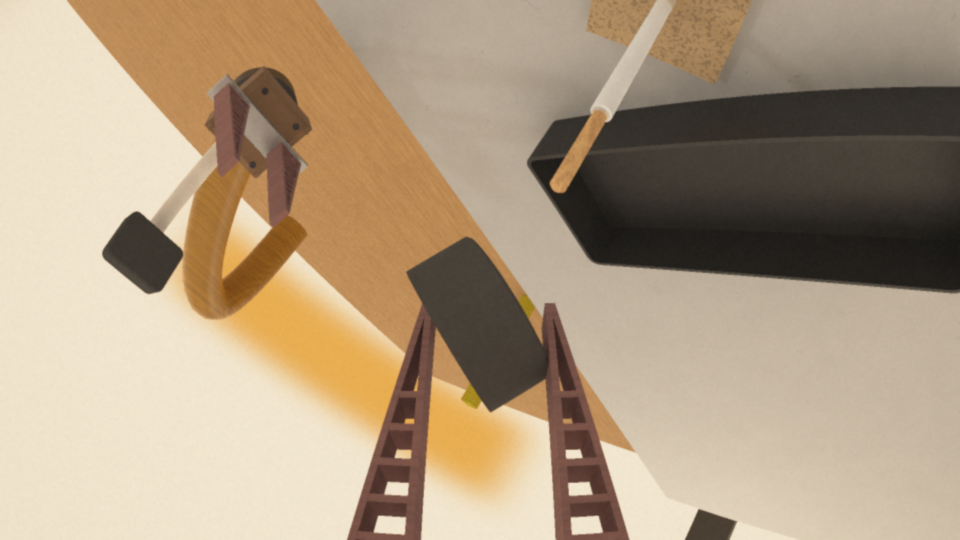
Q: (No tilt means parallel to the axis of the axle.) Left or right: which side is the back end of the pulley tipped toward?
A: Left
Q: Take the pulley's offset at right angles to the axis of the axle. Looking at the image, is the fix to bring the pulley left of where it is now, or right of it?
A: The fix is to bring it left.
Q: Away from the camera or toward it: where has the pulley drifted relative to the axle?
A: Away from it
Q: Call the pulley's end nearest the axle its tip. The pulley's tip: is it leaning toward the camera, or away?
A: toward
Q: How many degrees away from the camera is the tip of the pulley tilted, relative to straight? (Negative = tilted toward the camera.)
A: -14°
